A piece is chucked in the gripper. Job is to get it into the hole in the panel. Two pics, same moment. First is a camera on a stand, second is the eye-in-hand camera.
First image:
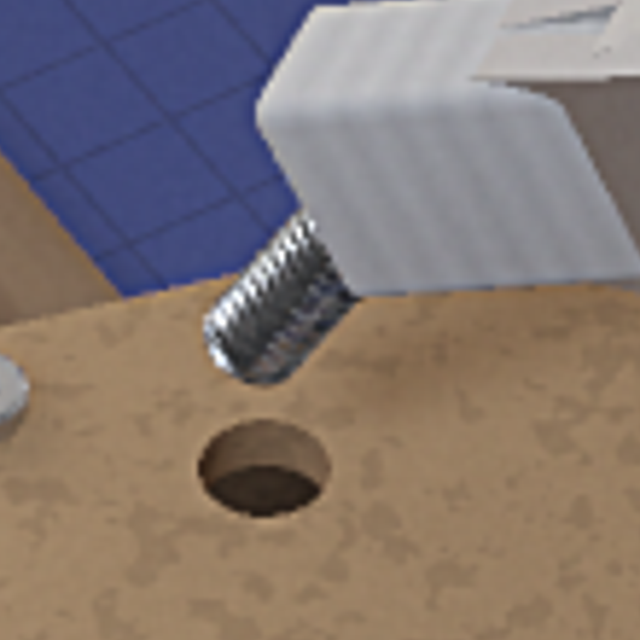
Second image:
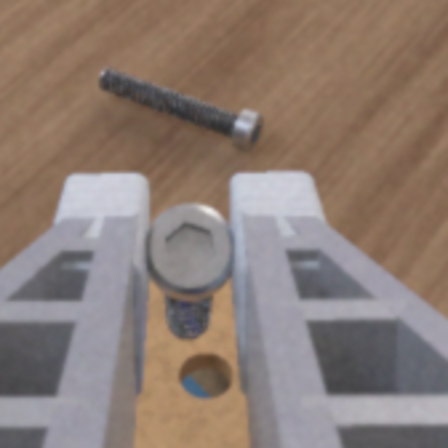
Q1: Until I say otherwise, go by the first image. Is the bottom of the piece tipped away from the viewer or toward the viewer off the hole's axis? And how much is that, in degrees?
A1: 11 degrees away
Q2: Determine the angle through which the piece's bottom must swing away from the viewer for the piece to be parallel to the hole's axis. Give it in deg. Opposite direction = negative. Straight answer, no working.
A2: -11
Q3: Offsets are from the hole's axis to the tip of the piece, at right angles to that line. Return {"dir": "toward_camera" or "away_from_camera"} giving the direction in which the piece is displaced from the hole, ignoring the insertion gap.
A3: {"dir": "toward_camera"}
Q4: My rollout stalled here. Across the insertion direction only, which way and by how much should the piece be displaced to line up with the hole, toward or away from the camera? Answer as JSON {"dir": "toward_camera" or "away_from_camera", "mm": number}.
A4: {"dir": "away_from_camera", "mm": 2.3}
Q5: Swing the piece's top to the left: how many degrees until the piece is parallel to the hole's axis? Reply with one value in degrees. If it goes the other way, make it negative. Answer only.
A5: 26
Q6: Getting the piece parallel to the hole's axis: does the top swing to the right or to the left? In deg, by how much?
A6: 26 degrees left
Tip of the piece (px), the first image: (249,343)
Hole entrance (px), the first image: (264,468)
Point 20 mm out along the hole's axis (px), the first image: (264,222)
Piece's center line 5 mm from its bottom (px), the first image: (288,299)
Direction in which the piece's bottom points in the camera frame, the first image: [-0.46, 0.49, 0.74]
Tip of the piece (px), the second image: (187,318)
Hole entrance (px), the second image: (206,375)
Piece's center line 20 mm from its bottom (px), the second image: (188,287)
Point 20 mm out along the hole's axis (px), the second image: (206,281)
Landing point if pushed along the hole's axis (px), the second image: (188,376)
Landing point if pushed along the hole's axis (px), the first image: (249,498)
